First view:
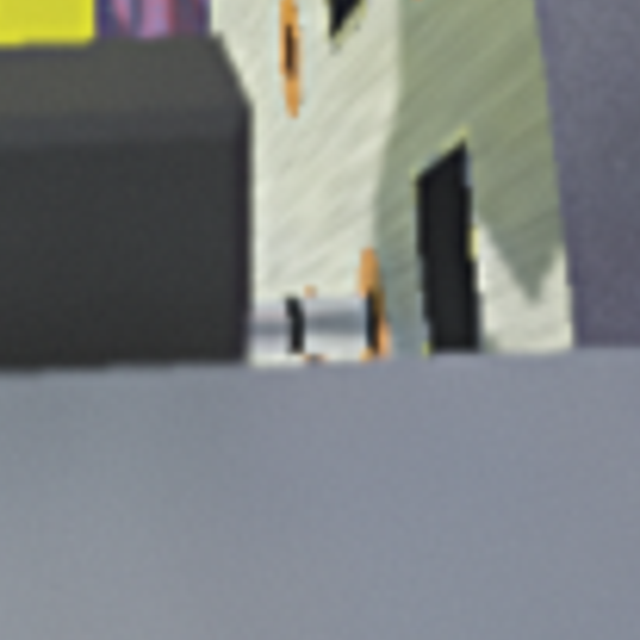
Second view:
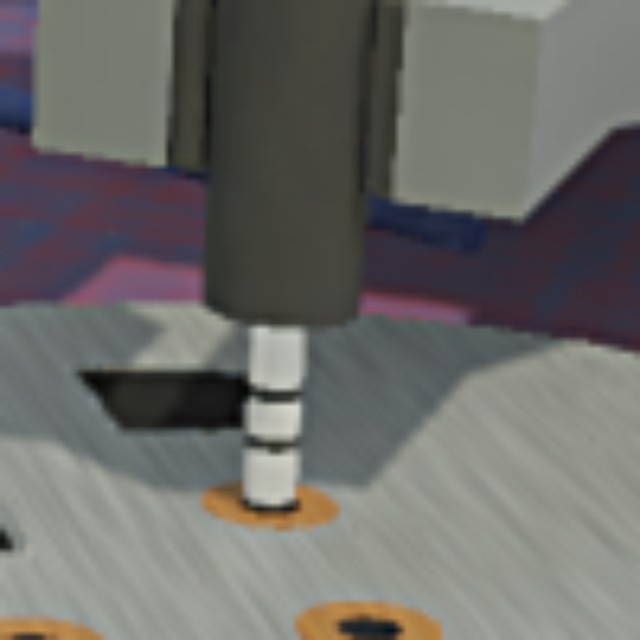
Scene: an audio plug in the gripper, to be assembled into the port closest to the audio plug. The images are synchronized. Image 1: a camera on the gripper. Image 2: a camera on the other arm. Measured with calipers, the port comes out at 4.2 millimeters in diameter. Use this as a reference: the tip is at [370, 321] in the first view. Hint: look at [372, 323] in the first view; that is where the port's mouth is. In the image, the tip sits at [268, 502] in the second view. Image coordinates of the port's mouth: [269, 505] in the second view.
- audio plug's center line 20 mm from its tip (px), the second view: [285, 219]
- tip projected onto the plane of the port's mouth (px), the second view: [268, 504]

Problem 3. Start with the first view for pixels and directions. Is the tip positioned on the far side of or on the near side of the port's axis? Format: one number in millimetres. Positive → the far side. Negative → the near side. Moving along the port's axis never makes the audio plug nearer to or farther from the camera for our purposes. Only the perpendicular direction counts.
0
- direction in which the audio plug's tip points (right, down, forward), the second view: [-0.14, 0.92, 0.37]
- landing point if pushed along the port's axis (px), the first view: [372, 321]
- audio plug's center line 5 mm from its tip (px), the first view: [286, 326]
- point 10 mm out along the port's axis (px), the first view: [205, 331]
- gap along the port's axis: 0 mm
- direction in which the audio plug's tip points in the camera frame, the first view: [1.00, -0.05, 0.02]

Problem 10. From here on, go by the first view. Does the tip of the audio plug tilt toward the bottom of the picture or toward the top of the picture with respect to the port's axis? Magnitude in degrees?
0°
